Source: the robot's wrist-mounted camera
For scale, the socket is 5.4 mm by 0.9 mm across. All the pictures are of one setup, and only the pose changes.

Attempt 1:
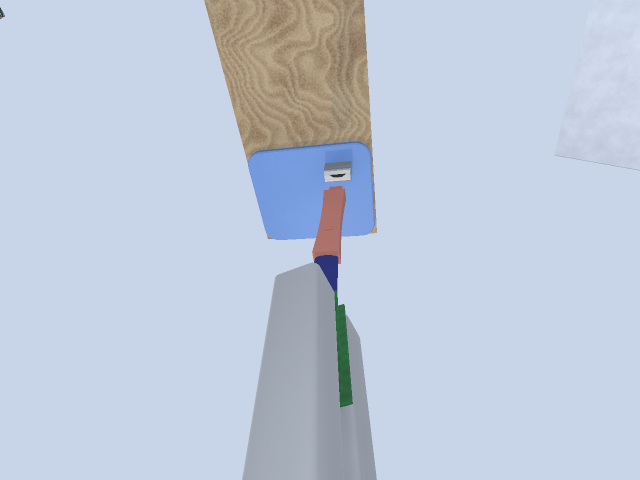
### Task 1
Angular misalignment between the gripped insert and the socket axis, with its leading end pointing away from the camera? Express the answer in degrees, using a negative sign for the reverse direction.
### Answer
0
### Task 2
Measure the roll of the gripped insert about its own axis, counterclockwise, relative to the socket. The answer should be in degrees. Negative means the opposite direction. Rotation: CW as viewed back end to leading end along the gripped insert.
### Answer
0
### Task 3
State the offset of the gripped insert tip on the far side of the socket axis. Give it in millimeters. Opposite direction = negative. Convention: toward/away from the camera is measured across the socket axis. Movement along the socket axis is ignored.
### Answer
0
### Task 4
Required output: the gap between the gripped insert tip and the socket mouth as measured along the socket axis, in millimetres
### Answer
9

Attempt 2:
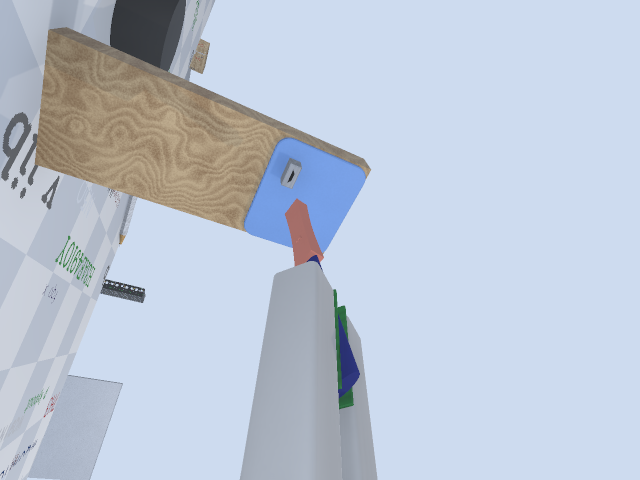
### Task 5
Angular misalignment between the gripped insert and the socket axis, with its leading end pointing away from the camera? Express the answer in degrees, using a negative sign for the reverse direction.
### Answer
+3
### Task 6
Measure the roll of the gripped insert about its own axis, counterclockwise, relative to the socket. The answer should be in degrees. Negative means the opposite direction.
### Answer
-13
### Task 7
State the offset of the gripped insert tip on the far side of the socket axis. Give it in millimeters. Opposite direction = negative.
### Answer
+1
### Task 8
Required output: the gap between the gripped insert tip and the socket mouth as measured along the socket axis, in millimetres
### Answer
20

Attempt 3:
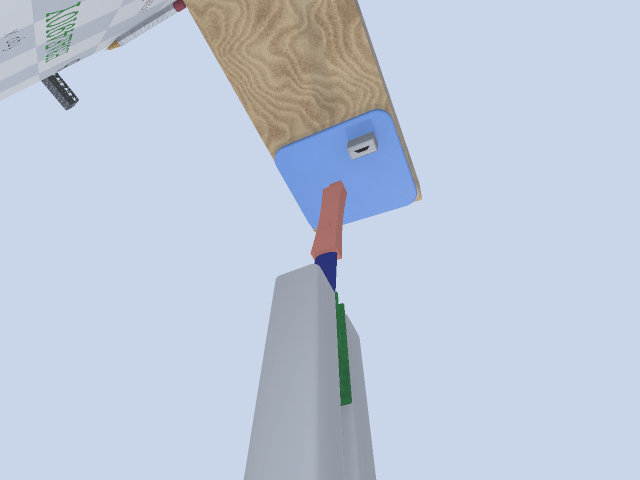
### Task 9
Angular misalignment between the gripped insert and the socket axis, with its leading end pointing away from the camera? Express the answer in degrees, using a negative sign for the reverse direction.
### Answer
+1
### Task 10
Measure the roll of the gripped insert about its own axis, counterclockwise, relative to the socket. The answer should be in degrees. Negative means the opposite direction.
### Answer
-1
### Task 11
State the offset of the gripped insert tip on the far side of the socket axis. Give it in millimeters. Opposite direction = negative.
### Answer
+8
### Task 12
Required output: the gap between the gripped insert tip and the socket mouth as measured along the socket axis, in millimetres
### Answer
11

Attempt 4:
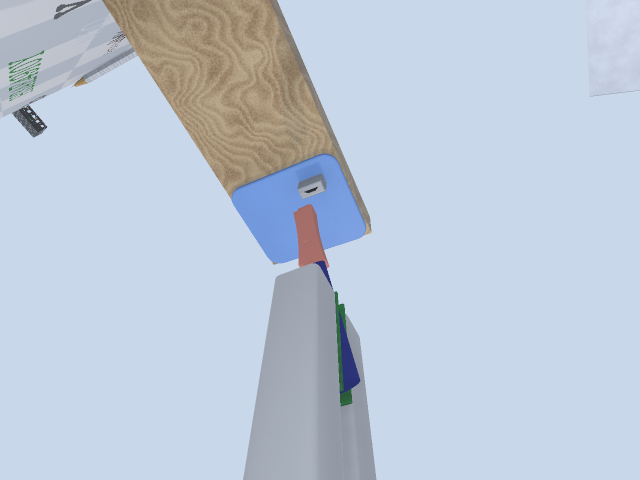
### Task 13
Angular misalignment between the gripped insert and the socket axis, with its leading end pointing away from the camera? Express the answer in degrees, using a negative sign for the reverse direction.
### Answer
+8
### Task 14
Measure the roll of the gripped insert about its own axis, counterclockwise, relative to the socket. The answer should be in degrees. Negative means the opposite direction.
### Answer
0
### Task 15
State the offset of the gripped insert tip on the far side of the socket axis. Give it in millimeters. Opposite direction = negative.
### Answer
+1
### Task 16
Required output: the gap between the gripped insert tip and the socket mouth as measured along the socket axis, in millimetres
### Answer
11

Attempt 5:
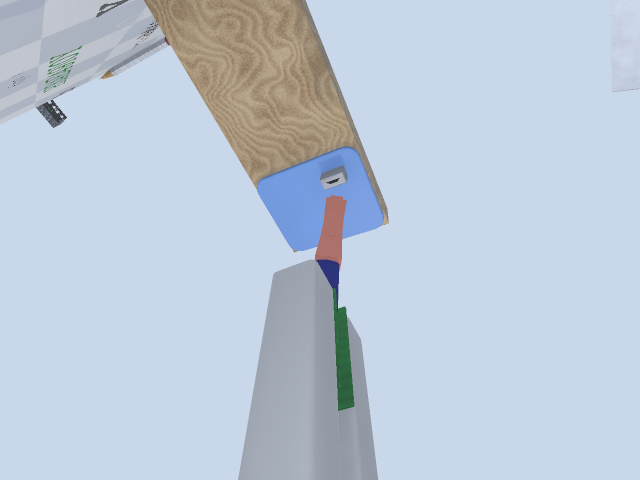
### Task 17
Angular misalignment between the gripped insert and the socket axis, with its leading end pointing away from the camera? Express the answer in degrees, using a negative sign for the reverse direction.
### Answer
+3
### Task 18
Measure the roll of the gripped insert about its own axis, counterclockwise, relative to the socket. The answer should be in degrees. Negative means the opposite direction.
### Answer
-31
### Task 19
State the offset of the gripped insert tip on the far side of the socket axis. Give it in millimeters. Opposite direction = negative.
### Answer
-4
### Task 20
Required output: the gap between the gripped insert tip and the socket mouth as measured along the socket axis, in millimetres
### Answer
20

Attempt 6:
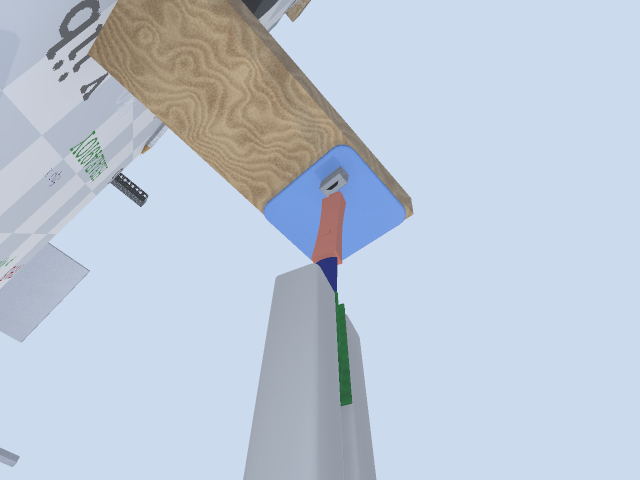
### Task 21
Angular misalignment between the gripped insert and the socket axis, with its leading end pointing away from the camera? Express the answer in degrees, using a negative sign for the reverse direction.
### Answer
+2
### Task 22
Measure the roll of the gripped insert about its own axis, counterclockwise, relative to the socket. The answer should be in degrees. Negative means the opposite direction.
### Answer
-19
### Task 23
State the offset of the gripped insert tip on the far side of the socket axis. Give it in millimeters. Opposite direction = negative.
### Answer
-1
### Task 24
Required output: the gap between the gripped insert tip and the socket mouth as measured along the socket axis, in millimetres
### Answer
6

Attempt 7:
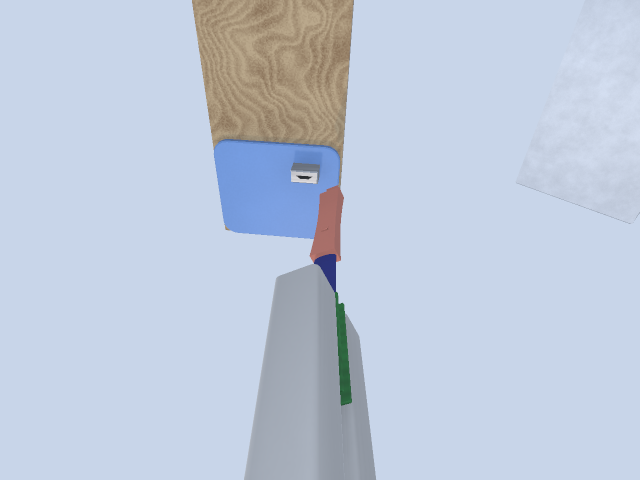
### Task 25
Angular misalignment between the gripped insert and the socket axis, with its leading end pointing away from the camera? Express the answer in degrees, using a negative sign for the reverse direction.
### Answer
+1
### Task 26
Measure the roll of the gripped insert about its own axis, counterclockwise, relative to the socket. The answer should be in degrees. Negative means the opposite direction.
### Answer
+26
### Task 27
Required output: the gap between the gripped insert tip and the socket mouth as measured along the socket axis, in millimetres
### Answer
6

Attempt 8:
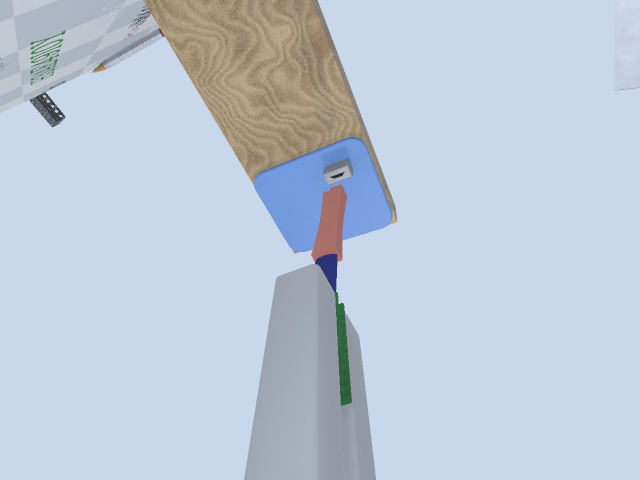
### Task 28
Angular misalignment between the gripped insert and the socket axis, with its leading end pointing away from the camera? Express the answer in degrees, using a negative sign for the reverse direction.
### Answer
0
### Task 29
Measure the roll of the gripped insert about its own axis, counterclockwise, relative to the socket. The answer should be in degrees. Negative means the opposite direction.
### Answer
0
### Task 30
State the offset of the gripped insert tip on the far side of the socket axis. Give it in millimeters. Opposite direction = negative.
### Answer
0
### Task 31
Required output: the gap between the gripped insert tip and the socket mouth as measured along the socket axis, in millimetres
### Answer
9
